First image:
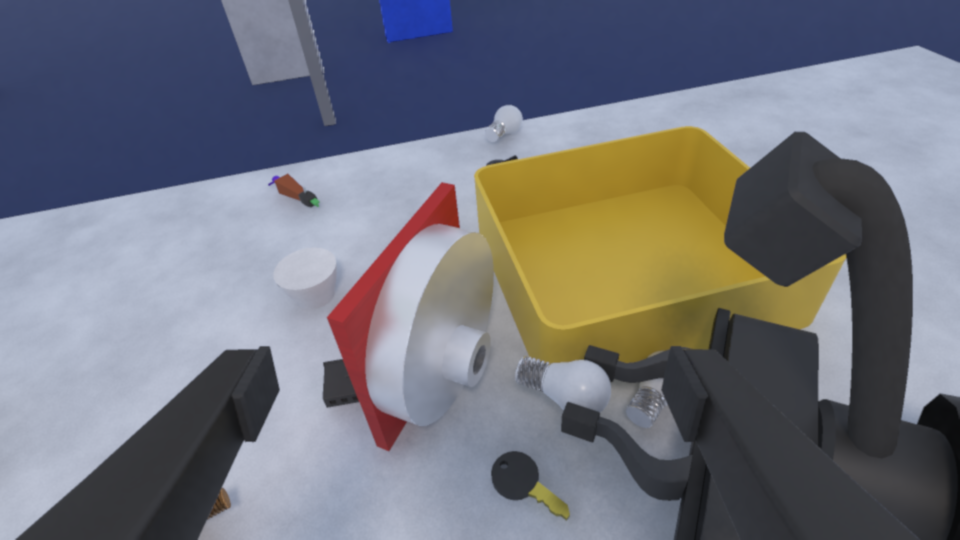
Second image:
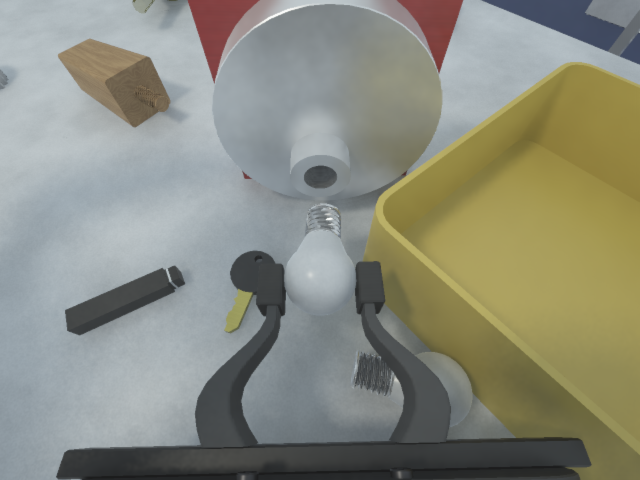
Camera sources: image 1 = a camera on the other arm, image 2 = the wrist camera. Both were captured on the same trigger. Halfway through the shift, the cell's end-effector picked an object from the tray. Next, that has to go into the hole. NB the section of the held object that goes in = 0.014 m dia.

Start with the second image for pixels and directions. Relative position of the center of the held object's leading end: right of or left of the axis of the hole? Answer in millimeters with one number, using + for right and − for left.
1.1
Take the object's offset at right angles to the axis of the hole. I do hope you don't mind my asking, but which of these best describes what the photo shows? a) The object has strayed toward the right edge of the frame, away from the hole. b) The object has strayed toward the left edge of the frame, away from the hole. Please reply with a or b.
a
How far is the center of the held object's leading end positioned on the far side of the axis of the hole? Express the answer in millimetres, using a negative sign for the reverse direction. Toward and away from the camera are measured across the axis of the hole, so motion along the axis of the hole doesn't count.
-1.5
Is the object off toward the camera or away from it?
toward
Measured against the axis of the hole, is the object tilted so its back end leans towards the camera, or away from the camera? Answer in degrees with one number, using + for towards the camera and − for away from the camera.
6
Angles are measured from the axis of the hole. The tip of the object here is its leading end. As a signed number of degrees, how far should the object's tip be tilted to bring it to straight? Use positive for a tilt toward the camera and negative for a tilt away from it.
+6°
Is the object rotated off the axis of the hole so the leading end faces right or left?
Right
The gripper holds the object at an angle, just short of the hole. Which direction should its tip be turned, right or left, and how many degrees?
Left, 4 degrees
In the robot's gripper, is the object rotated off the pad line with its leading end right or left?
Right
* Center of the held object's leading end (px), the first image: [521, 369]
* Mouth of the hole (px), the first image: [479, 359]
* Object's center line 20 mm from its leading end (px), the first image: [561, 382]
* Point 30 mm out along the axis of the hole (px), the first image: [538, 378]
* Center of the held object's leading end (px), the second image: [324, 214]
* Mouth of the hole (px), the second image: [320, 177]
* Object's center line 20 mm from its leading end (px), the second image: [321, 255]
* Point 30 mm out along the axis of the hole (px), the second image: [322, 235]
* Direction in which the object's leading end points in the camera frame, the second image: [0.05, -0.80, 0.60]
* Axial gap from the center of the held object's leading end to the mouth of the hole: 21.1 mm
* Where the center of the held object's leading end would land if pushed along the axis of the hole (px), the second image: [322, 175]
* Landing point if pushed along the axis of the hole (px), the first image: [480, 356]
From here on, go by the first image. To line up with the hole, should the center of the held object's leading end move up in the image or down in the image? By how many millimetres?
1.7 mm down
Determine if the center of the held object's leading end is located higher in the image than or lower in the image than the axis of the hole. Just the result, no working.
Higher
